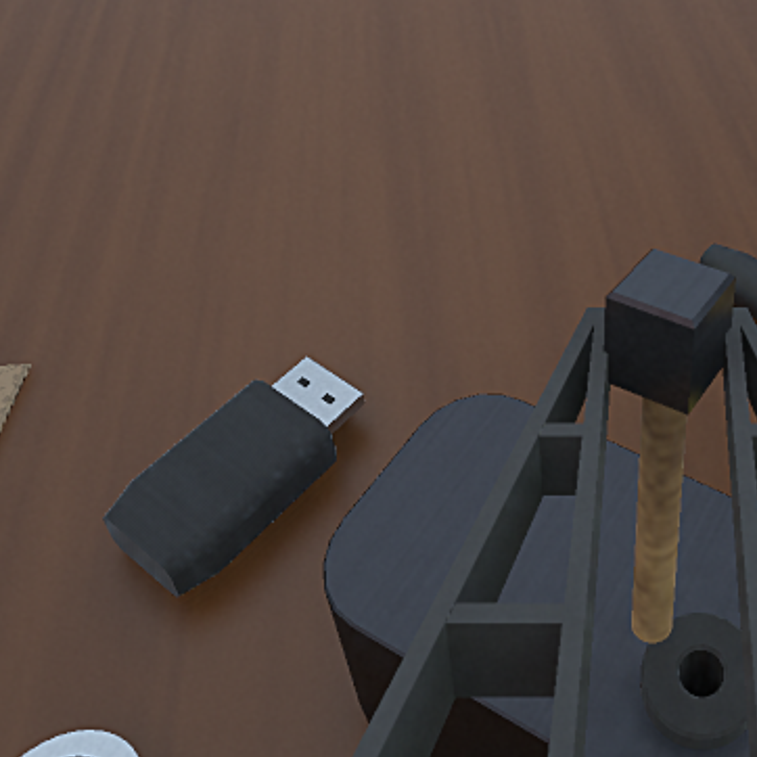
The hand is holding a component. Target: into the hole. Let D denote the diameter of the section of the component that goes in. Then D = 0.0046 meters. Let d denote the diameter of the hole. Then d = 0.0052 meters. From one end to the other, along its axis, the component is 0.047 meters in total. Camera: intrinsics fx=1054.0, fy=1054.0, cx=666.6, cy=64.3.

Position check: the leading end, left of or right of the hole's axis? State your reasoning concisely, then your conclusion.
Leading end at (651, 624), hole at (701, 671)
Gap along the axis ≈ 5.6 mm
Pushed straight in, it lands at (651, 649)
Its miss has a component of 51.6 px left
Scale that way ≈ 8.71 px/mm
Offset = 51.6 / 8.71 = 5.9 mm
=> left

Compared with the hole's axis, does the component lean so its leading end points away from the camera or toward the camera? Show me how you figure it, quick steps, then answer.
Leading end at (651, 624)
30 mm back along its center line: (664, 417)
If it were straight, that would be at (655, 464)
The difference has a component of 50.5 px away from the camera
At about 8.76 px/mm, that's 50.5 / 8.76 = 5.8 mm
Its upper end leans asin(5.8 / 30) = 11° that way, so its leading end points toward the camera
=> toward

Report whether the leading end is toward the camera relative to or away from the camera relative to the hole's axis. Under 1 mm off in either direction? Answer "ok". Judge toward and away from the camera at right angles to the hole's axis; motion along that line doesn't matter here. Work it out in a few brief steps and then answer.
Leading end at (651, 624), hole at (701, 671)
Gap along the axis ≈ 5.6 mm
Pushed straight in, it lands at (651, 649)
Its miss has a component of 18.2 px away from the camera
Scale that way ≈ 9.01 px/mm
Offset = 18.2 / 9.01 = 2.0 mm
=> away

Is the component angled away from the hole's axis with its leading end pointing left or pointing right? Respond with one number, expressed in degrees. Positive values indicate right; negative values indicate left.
-1
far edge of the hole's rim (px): (702, 648)
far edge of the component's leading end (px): (653, 606)
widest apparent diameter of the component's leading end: 41 px
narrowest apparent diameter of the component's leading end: 36 px
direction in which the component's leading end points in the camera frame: [-0.05, 0.91, 0.41]
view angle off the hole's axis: 25°
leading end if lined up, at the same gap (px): (703, 646)
